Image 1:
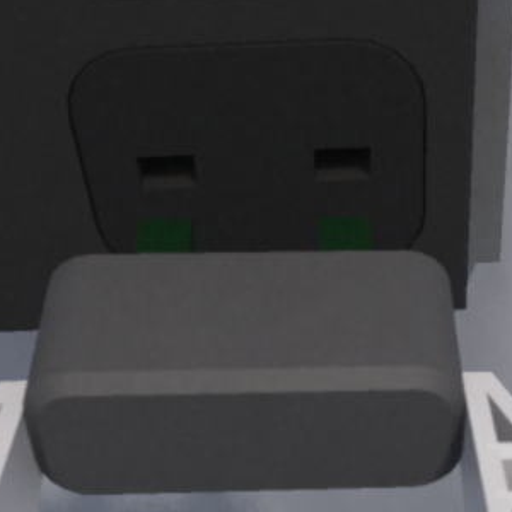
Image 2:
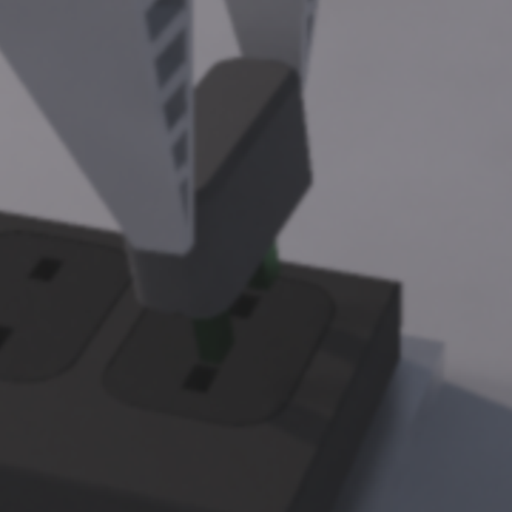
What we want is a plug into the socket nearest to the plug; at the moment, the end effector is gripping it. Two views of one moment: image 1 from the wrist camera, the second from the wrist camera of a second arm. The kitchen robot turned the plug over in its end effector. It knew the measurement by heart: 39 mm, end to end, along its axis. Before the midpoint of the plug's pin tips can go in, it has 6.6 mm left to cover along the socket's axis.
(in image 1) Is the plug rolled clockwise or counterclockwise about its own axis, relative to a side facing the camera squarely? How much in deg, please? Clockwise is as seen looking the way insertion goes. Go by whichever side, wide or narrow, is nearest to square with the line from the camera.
Counterclockwise, 5°

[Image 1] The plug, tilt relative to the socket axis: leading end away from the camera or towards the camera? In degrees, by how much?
Away, 5°

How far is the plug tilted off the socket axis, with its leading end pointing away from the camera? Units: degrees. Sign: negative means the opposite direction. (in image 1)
5

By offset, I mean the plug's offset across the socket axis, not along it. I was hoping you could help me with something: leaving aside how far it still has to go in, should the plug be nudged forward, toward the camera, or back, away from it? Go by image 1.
forward

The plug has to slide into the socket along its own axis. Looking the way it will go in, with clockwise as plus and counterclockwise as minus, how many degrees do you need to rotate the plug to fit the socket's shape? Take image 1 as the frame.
-2°

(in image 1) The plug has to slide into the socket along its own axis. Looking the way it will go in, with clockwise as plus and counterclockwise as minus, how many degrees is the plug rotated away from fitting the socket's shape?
+2°

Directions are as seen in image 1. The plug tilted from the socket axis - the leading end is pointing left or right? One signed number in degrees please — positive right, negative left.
1
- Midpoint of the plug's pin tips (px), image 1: (256,229)
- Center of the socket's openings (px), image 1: (255,168)
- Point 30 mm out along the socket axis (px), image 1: (252,333)
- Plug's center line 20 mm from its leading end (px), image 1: (253,329)
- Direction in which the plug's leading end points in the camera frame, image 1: [-0.06, -0.73, 0.68]
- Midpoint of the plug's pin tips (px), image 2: (242,316)
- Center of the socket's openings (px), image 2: (222,341)
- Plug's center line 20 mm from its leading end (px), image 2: (226,221)
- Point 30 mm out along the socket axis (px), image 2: (210,200)
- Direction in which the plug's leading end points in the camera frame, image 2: [0.09, 0.72, 0.68]
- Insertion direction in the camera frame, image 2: [0.01, 0.71, 0.70]
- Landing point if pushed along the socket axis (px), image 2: (244,346)
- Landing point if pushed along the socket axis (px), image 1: (257,196)

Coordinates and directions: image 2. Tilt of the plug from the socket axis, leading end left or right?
Right
